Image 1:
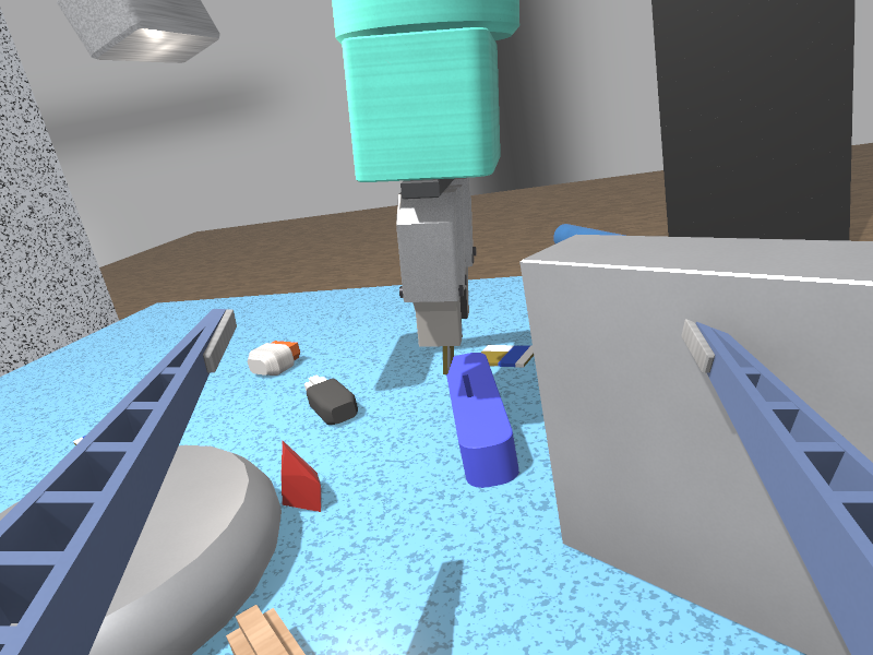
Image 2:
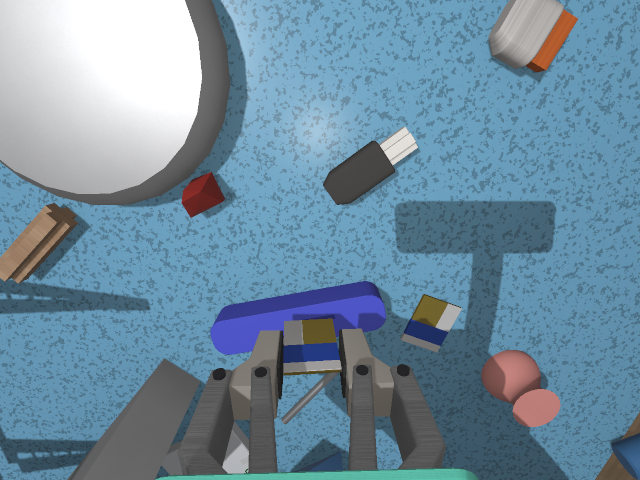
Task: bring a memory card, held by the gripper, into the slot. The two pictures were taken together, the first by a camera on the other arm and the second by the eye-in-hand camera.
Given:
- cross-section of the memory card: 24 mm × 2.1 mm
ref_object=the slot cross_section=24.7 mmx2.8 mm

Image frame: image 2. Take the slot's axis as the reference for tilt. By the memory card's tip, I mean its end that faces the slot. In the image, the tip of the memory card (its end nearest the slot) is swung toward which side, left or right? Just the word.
left
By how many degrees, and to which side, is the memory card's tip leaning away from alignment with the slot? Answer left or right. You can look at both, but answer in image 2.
5 degrees, left
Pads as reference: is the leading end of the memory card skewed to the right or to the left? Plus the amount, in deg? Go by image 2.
3° left
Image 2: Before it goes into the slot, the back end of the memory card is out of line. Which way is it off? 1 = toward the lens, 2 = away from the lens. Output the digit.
2
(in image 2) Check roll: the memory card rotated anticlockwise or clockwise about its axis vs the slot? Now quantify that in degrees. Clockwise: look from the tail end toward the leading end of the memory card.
11° clockwise
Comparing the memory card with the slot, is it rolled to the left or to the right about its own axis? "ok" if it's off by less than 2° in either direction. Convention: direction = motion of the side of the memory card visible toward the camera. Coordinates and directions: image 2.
Right
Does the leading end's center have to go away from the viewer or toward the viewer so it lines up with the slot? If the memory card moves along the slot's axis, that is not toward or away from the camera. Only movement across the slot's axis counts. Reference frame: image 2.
Away
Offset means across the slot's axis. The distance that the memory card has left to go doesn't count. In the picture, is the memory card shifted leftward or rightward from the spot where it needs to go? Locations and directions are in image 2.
It's shifted leftward.
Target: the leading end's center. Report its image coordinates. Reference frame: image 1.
(448, 365)
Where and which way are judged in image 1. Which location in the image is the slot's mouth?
(467, 385)
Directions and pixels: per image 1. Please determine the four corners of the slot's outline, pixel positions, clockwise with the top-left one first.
(462, 375), (468, 374), (473, 396), (467, 397)
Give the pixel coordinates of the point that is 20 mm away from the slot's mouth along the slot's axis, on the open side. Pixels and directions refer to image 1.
(460, 345)
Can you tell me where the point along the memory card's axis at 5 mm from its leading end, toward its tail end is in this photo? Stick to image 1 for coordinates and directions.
(448, 355)
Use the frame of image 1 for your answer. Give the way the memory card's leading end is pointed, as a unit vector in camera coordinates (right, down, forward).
[0.02, 0.96, 0.28]
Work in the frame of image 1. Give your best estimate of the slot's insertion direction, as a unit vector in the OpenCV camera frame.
[0.19, 0.92, 0.33]
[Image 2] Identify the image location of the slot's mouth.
(312, 320)
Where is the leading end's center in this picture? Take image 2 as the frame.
(308, 321)
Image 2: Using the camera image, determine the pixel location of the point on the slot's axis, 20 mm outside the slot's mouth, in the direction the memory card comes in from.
(311, 342)
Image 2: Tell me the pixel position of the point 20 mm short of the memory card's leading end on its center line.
(310, 350)
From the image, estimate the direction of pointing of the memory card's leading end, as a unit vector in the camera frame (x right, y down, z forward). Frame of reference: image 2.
[-0.08, -0.45, 0.89]
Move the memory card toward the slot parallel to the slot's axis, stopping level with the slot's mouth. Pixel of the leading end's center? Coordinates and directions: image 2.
(308, 309)
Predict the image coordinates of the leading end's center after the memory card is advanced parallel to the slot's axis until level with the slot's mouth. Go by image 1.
(453, 388)
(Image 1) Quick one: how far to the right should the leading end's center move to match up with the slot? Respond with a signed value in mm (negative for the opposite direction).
7
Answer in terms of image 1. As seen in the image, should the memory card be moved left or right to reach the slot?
Right
